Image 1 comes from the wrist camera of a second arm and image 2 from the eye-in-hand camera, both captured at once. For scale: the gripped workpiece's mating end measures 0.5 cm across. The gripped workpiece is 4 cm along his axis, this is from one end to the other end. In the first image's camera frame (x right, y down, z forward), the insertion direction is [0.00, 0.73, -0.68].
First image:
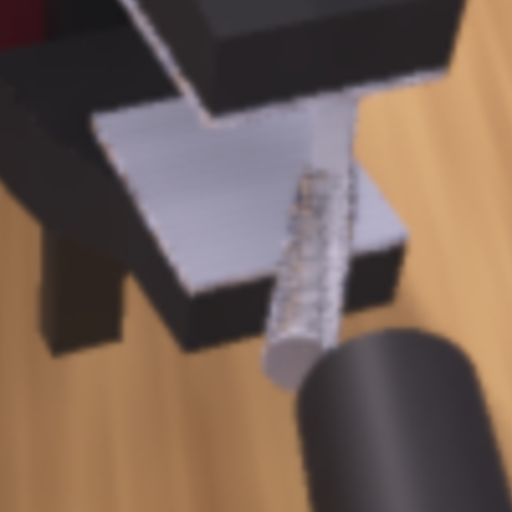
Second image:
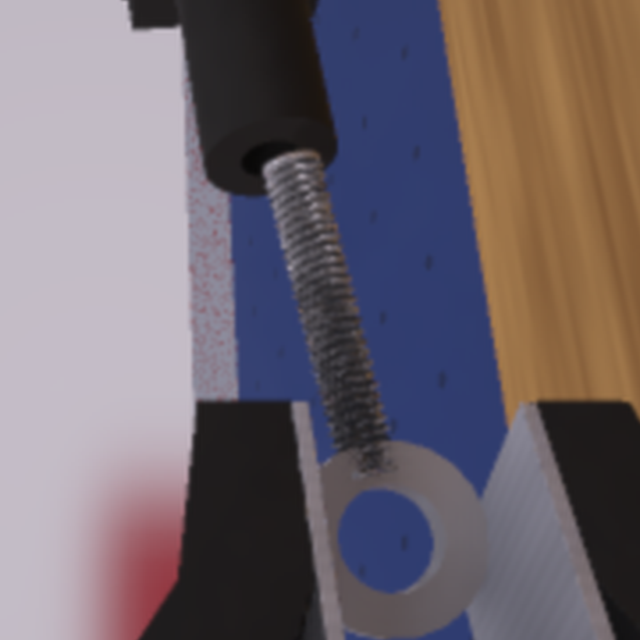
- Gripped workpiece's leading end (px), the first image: (297, 363)
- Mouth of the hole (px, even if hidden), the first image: (386, 401)
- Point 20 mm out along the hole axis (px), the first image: (348, 226)
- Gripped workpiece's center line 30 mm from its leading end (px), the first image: (331, 168)
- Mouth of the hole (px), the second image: (270, 158)
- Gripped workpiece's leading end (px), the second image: (290, 162)
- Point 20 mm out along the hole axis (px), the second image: (308, 360)
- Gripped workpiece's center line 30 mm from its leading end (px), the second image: (379, 512)
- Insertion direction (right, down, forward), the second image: [-0.10, -0.92, 0.38]
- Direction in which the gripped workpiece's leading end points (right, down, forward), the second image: [-0.21, -0.96, 0.17]
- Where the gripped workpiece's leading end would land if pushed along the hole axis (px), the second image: (282, 121)
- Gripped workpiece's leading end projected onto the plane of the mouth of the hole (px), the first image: (304, 404)
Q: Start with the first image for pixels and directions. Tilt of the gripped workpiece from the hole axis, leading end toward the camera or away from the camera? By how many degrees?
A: Toward, 9°
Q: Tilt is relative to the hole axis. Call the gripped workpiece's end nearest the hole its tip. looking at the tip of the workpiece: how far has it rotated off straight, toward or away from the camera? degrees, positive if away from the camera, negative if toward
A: -9°
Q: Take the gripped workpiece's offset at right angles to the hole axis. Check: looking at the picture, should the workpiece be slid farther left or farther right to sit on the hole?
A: Farther right
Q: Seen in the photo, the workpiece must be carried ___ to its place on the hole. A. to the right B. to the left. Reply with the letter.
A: A
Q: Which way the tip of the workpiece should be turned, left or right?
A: It should be turned to the right.
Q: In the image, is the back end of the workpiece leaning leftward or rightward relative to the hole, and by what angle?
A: Rightward, 10°
